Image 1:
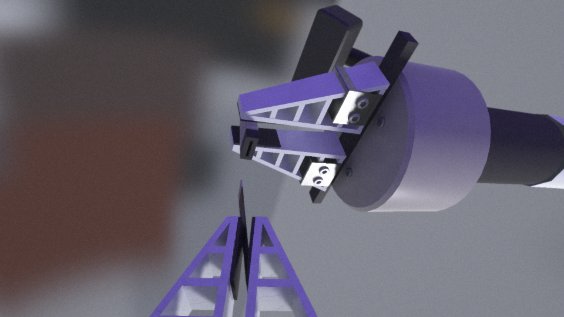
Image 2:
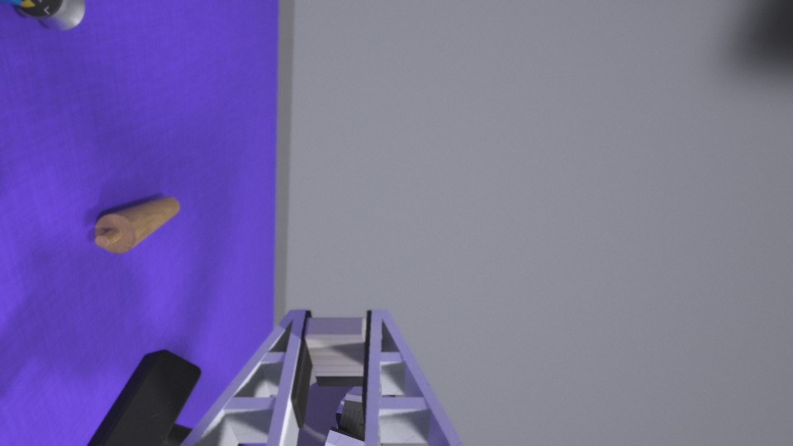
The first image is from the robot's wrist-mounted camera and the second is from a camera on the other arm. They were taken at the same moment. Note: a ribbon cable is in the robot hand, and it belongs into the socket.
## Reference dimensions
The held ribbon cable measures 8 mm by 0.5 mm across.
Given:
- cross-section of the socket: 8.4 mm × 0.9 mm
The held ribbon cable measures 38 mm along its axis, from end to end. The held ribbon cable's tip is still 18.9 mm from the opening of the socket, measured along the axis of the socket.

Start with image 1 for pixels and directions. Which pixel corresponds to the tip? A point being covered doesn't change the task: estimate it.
[240, 188]
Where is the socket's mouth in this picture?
[249, 148]
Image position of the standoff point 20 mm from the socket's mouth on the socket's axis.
[250, 186]
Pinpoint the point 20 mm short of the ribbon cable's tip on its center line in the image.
[243, 228]
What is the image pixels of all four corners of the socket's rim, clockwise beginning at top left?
[250, 141], [252, 141], [247, 156], [245, 155]
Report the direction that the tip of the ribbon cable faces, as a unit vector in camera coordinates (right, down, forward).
[-0.16, -0.59, 0.79]
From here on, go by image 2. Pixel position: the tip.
[360, 395]
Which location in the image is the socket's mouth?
[344, 376]
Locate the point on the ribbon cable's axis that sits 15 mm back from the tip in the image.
[354, 416]
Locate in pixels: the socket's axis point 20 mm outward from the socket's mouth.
[349, 408]
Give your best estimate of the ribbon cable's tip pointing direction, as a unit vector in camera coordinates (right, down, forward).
[0.17, -0.68, -0.71]
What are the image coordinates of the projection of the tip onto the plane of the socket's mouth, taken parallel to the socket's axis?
[356, 364]
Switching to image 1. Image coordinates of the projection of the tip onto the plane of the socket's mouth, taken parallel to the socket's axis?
[239, 152]
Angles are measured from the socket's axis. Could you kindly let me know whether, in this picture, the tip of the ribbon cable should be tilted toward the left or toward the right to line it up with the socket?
The tip should be tilted toward the right.
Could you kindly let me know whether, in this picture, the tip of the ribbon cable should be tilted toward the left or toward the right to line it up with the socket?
The tip should be tilted toward the right.
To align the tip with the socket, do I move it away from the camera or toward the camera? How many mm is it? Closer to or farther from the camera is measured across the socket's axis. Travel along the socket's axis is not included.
2 mm toward
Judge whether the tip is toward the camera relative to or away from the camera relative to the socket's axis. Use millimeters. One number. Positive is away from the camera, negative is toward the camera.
2
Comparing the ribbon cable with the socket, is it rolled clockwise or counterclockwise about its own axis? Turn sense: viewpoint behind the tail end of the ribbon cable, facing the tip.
counterclockwise
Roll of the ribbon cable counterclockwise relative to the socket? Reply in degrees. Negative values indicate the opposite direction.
5
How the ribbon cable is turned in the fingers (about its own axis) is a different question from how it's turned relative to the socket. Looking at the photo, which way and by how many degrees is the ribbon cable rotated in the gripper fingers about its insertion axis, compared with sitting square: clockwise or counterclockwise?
clockwise, 11°
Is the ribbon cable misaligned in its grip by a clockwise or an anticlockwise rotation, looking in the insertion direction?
Clockwise
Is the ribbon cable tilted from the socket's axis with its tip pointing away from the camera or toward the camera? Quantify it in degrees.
9 degrees away
